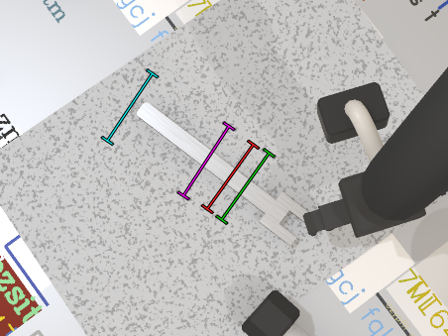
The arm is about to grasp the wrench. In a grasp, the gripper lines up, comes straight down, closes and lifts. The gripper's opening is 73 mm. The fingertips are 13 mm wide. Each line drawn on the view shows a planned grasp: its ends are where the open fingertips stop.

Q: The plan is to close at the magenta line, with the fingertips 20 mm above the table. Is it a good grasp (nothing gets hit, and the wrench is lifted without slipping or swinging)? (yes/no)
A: no
